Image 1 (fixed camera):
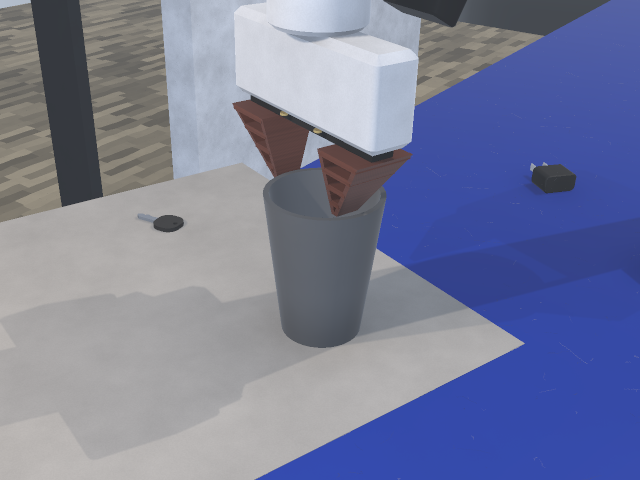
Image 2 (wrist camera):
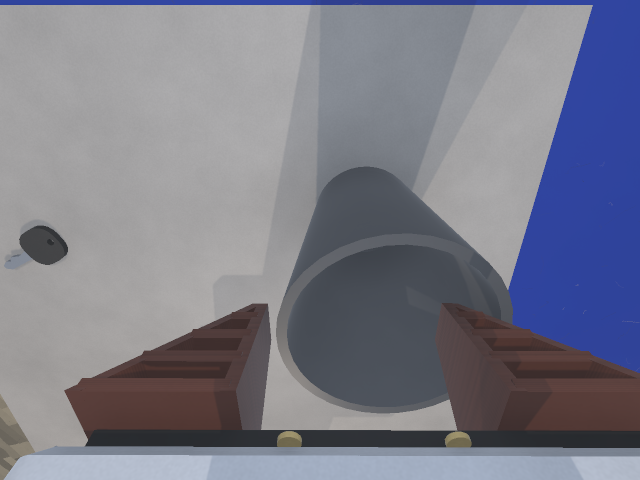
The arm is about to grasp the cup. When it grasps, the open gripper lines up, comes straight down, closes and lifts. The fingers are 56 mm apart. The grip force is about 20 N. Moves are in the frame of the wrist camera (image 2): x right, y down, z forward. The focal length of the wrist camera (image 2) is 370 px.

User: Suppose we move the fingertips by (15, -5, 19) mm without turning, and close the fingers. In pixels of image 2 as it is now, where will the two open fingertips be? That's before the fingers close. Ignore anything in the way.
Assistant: (314, 297) and (461, 297)

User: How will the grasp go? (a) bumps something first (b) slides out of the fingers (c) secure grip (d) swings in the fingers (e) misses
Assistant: a

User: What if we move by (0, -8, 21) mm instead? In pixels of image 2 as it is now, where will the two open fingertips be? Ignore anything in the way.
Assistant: (276, 289) and (421, 288)
